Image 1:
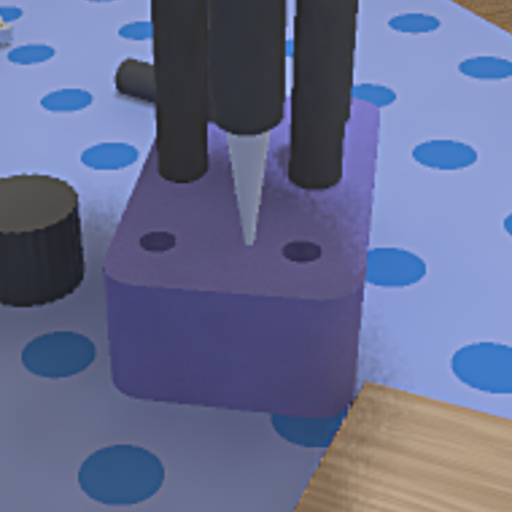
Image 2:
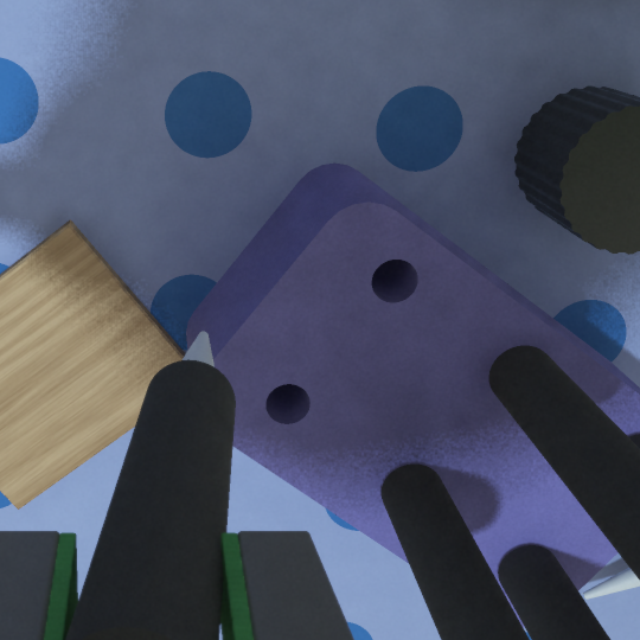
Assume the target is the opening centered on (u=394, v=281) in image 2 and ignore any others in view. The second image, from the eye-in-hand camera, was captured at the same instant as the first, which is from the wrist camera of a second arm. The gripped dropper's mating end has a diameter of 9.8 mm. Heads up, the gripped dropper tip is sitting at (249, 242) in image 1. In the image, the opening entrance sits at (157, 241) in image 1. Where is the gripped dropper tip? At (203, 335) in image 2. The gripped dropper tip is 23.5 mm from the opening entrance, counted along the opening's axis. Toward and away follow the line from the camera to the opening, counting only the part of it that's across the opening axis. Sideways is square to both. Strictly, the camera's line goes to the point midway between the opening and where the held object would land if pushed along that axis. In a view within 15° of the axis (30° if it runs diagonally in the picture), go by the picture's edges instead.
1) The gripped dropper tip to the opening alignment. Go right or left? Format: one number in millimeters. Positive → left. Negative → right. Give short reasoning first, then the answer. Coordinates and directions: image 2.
Tip at (203, 335), opening at (394, 281)
Gap along the axis ≈ 23.5 mm
Pushed straight in, it lands at (197, 293)
Its miss has a component of 185.9 px left
Scale that way ≈ 4.52 px/mm
Offset = 185.9 / 4.52 = 41.1 mm
Answer: -41.1

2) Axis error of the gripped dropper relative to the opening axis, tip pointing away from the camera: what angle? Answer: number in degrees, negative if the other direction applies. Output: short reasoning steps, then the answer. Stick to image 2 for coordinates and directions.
Tip at (203, 335)
50 mm back along its center line: (182, 443)
If it were straight, that would be at (222, 471)
The difference has a component of 39.5 px closer to the camera
At about 6.11 px/mm, that's 39.5 / 6.11 = 6.5 mm
Its back end leans asin(6.5 / 50) = 7° that way, so its tip points farther from the camera
Answer: 7

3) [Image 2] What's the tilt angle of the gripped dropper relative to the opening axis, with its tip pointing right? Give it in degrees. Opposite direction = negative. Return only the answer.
4
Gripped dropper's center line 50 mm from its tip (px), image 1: (247, 47)
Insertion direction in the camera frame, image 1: [0.10, 0.80, 0.59]
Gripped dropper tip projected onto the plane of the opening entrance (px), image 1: (248, 325)

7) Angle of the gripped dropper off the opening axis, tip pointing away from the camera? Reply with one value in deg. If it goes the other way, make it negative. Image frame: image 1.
8

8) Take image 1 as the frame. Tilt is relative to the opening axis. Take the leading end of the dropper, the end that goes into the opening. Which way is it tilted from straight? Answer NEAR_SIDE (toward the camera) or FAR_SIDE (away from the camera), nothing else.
FAR_SIDE
